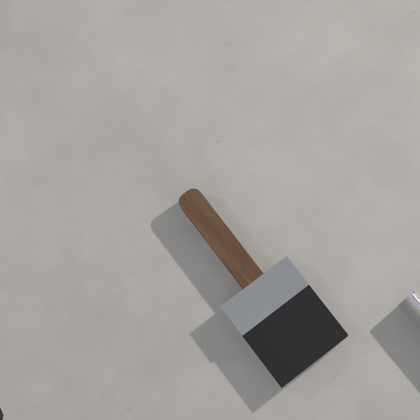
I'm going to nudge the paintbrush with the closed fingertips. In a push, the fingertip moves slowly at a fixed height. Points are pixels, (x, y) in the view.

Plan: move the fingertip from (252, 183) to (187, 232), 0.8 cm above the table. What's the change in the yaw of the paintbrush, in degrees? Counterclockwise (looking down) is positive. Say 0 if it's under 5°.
22
